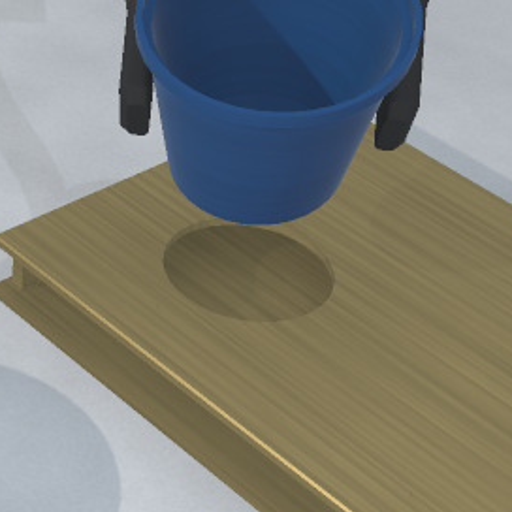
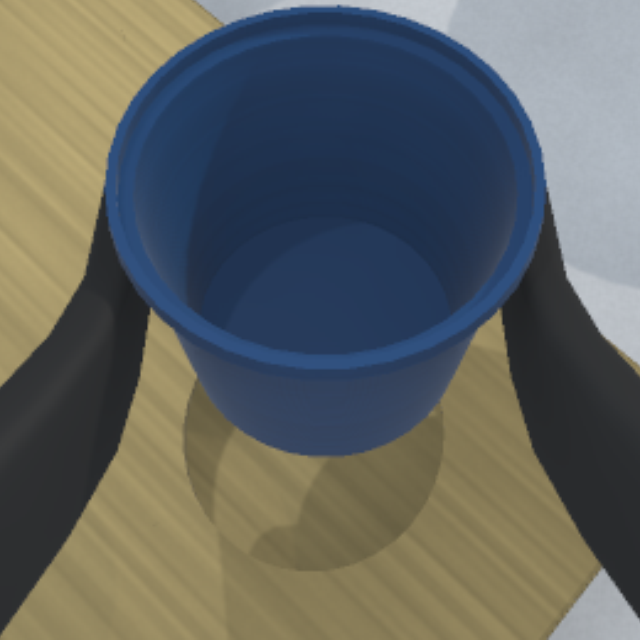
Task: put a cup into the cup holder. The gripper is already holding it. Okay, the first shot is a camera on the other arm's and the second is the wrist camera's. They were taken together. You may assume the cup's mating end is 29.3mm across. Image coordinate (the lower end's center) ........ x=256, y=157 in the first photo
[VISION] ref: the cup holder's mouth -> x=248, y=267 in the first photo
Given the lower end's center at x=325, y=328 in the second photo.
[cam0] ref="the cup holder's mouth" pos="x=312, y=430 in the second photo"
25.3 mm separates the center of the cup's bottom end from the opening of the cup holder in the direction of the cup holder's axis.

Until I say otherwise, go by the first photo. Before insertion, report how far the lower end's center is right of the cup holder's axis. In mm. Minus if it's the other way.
-2.8
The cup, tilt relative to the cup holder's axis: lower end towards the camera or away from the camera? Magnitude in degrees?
Away, 15°
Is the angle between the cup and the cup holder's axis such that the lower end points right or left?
Right
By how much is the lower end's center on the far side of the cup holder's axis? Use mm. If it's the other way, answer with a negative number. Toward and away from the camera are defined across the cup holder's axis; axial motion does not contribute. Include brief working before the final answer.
The first photo: lower end at x=256, y=157, cup holder at x=248, y=267
The second photo: lower end at x=325, y=328, cup holder at x=312, y=430
Let g be the gap along the axis, d the offset away from the first photo's camera, and s the offset to the right in the first photo
s ≈ -2.8 mm
In the first photo it looks 17.7 mm out along the axis: 0.82 g + 0.57 d = 17.7
In the second photo it looks 9.3 mm out along the axis: 0.23 g - 0.88 d + 0.42 s = 9.3
Solving: g = 25.3 mm, d = -5.3 mm
Answer: -5.3
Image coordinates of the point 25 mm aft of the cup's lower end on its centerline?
x=274, y=35
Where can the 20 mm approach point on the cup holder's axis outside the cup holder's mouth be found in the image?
x=270, y=171
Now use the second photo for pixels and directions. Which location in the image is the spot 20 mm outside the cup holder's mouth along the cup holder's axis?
x=298, y=389
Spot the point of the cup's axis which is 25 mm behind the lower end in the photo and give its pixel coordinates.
x=325, y=193
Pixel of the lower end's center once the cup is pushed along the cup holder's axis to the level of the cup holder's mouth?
x=340, y=386
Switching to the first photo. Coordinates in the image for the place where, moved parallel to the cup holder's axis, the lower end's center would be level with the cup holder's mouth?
x=229, y=281
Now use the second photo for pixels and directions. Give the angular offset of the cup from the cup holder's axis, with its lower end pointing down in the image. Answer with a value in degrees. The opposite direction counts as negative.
14
